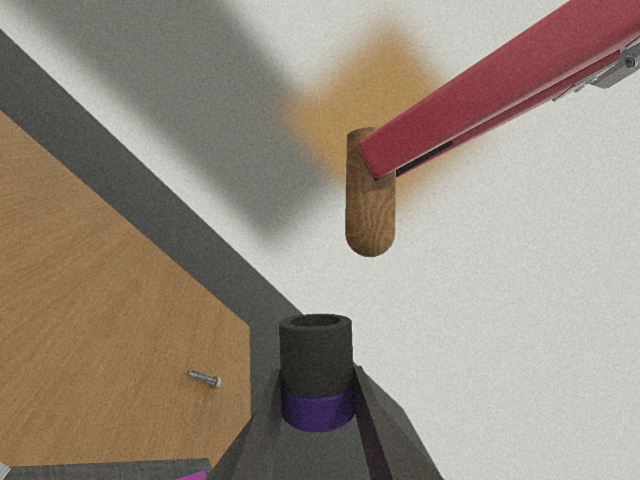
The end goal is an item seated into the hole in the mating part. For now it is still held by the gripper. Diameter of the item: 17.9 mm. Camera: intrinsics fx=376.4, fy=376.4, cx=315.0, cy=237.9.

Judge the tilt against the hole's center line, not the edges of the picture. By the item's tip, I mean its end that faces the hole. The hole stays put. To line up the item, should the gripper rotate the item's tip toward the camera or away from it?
Rotate the tip 6° away from the camera.

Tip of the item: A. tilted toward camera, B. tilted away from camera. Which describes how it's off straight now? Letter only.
A

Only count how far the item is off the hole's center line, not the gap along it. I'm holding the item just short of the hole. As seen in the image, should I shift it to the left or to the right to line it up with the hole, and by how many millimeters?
To the left, 20.3 mm

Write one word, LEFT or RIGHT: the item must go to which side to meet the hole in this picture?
LEFT

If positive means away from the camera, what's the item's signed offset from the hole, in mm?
-3.6 mm

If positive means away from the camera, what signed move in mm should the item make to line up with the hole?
+3.6 mm

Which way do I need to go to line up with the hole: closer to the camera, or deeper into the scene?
Deeper into the scene.

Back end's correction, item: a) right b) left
b

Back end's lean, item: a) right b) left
a

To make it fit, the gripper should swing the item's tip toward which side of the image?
Right
